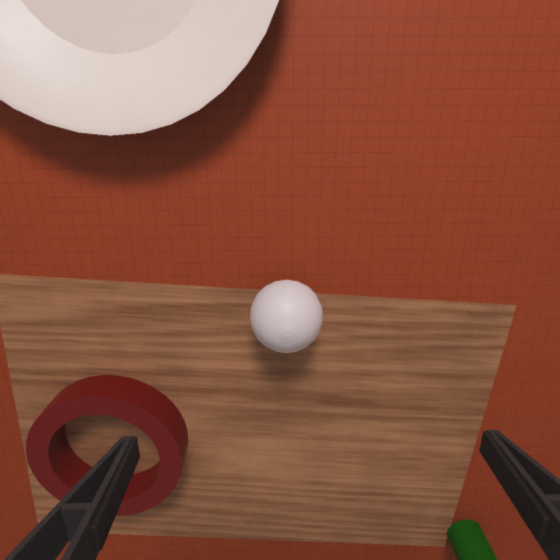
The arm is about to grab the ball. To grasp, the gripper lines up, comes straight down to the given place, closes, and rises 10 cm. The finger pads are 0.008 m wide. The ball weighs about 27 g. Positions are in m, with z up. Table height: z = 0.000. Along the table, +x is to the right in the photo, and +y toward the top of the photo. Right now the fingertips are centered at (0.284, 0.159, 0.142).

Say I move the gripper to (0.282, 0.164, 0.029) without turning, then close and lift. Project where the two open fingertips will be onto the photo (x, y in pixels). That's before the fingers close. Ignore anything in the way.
(197, 294) and (384, 292)

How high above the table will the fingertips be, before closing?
0.029 m

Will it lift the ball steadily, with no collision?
No.

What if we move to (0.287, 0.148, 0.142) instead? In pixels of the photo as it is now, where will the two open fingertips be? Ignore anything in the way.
(150, 473) and (481, 467)

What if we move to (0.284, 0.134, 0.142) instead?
(148, 505) and (467, 500)

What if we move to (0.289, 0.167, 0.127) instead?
(162, 397) and (476, 392)
